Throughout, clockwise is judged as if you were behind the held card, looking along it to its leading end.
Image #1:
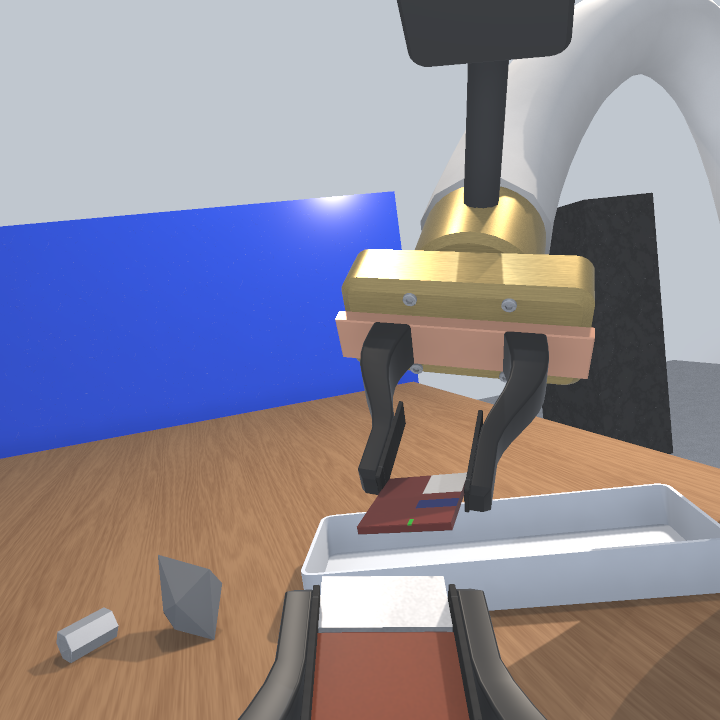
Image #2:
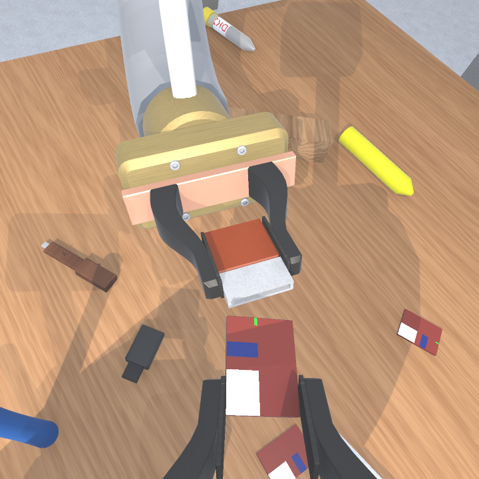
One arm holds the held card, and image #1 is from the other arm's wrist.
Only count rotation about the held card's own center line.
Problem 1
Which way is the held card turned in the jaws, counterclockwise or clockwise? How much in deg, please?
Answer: 14 degrees clockwise
